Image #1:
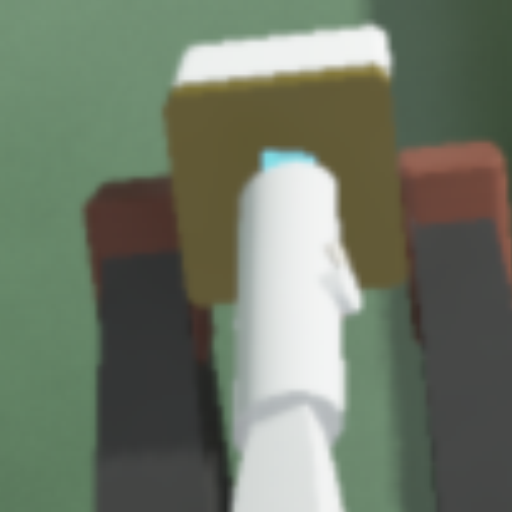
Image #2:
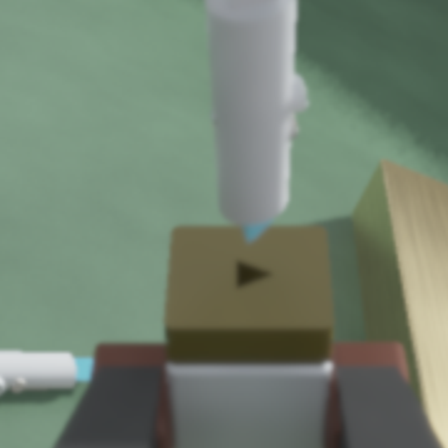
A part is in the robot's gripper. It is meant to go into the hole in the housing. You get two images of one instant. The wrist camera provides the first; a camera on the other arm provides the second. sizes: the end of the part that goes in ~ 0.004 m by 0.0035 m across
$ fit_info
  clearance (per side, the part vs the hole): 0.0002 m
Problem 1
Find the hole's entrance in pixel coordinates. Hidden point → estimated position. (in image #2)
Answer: (248, 274)
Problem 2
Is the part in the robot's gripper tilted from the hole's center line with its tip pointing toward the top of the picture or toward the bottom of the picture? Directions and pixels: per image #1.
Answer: Up
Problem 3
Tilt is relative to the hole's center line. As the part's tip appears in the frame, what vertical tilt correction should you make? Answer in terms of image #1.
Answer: Tip tilted down
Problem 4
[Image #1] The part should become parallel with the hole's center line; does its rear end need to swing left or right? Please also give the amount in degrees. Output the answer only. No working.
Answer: Left, 1°
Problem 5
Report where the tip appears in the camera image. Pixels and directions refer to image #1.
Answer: (287, 166)
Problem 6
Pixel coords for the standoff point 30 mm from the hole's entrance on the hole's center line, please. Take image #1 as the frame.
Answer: (276, 297)
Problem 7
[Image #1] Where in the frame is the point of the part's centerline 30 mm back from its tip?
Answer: (287, 397)
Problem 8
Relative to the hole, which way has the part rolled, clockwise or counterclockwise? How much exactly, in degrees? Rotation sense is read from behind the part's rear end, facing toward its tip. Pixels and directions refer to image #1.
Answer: Counterclockwise, 18°
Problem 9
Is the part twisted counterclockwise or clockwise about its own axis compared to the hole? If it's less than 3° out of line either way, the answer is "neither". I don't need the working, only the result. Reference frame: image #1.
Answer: Counterclockwise
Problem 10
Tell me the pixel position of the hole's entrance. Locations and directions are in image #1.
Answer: (286, 192)
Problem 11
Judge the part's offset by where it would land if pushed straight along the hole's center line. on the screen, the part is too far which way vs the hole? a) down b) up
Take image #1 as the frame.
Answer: b
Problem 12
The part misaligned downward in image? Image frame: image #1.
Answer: No
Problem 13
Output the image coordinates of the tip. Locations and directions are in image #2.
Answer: (253, 226)
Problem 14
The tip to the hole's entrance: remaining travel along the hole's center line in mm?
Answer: 4.2 mm
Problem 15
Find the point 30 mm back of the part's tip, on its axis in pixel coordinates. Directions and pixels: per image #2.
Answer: (250, 25)
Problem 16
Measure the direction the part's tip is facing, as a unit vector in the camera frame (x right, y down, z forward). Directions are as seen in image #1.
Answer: [0.00, -0.63, 0.78]
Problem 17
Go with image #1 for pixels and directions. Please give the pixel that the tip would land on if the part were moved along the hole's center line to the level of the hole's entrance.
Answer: (288, 155)
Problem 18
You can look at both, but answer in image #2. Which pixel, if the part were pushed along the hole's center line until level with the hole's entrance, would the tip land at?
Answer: (253, 256)
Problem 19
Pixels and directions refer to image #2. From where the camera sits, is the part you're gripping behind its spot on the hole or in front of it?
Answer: Behind
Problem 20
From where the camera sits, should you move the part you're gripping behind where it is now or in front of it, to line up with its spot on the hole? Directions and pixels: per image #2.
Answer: In front
